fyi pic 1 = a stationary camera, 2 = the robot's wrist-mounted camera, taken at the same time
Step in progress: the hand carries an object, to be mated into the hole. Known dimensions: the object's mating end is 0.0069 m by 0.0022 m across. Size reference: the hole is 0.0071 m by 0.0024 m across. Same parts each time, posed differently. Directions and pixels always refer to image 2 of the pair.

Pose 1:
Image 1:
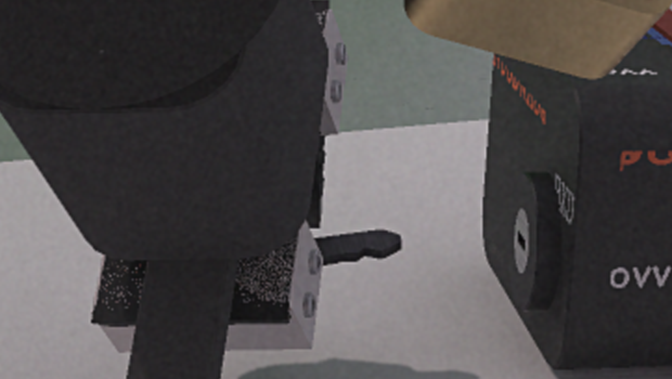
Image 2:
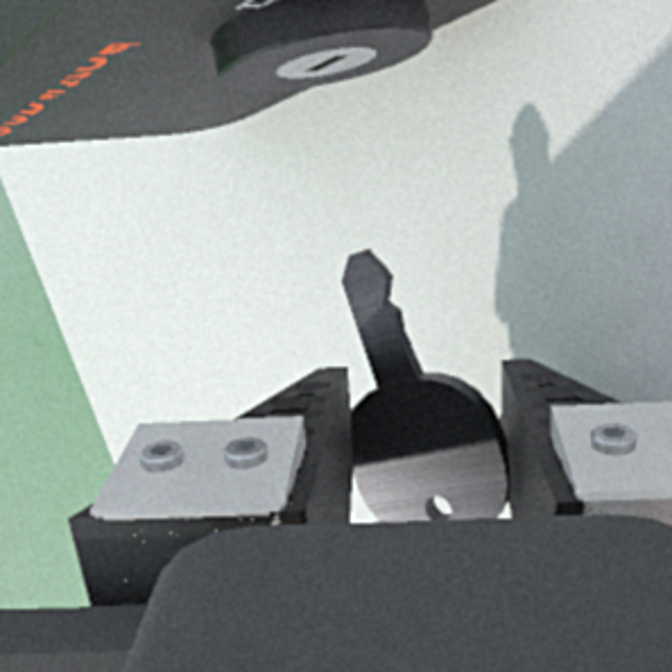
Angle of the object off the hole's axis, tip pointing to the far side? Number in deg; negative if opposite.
-1
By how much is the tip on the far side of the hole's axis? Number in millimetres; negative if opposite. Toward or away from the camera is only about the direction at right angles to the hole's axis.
1
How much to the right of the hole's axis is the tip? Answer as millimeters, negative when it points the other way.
-1
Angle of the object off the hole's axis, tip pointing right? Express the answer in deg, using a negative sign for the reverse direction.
-7
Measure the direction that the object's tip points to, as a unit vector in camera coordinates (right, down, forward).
[-0.32, -0.94, -0.16]

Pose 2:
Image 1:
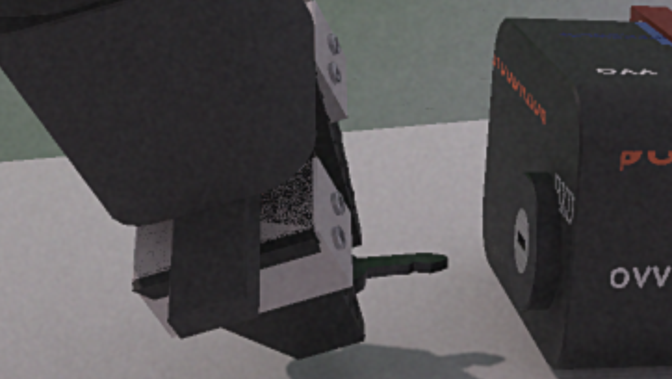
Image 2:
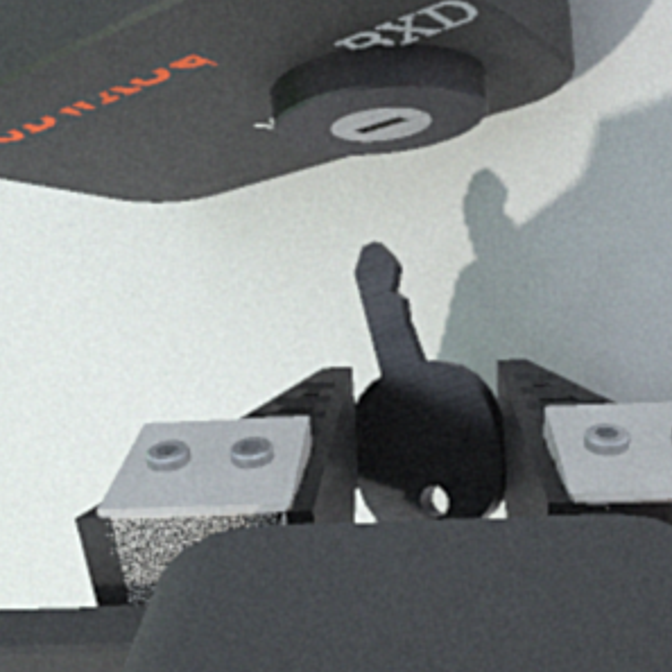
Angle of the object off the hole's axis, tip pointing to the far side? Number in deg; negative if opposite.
6
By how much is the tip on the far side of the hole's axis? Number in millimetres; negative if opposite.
10
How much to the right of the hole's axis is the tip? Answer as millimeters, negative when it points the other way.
-3
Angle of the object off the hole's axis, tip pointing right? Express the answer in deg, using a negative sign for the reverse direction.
-9
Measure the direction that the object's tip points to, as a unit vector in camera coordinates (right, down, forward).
[-0.25, -0.96, 0.12]
